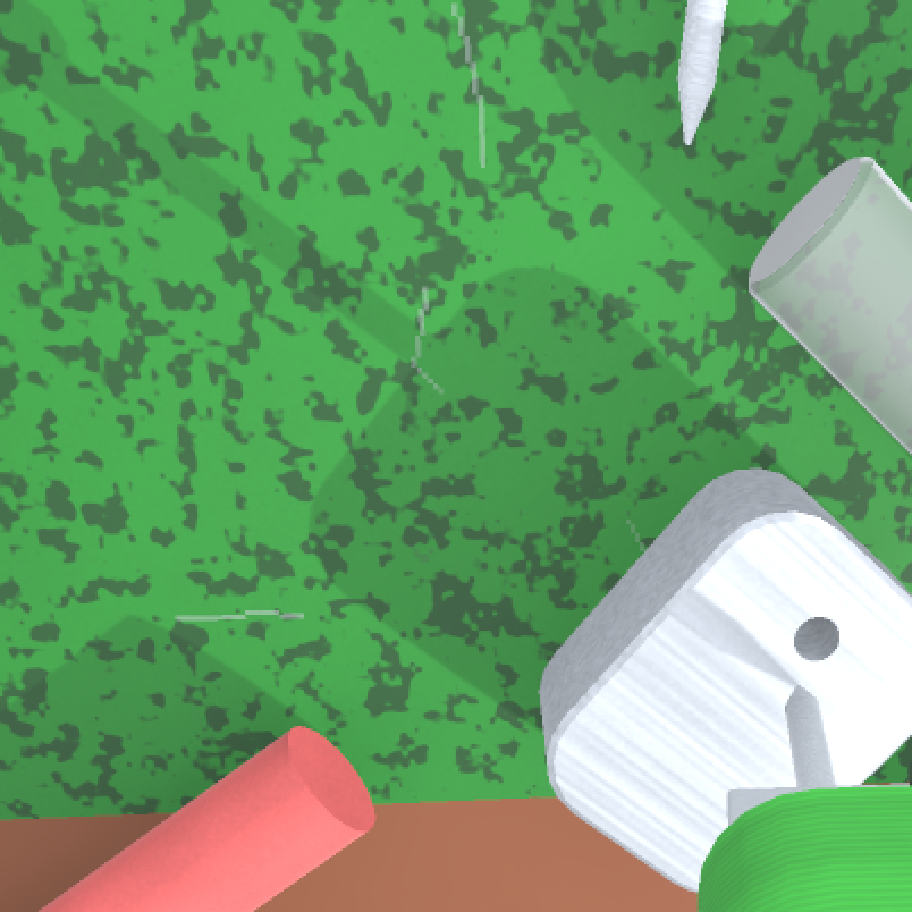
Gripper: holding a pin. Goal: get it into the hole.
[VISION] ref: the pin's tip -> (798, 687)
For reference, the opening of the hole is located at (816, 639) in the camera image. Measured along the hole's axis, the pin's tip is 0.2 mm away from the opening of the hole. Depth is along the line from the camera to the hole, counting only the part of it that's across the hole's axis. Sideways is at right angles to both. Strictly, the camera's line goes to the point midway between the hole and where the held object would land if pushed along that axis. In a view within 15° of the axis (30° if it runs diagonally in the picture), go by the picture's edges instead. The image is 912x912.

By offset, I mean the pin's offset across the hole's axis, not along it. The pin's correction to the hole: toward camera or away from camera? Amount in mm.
Toward camera, 4.8 mm.
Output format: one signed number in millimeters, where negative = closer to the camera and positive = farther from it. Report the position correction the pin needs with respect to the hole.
-4.8
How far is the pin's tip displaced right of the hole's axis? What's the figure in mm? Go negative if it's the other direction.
-5.7
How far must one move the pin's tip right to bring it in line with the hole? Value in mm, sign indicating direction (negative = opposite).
+5.7
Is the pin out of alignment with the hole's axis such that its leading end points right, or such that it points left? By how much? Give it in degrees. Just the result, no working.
right, 8°
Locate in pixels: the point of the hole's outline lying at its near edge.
(805, 621)
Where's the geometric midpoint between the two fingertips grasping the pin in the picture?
(823, 836)
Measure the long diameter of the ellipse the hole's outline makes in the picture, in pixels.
47 px
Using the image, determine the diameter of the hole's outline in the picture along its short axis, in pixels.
42 px
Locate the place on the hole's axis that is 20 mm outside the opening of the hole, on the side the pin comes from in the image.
(855, 697)
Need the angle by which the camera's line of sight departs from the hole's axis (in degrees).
26°
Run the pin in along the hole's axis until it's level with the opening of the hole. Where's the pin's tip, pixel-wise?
(798, 686)
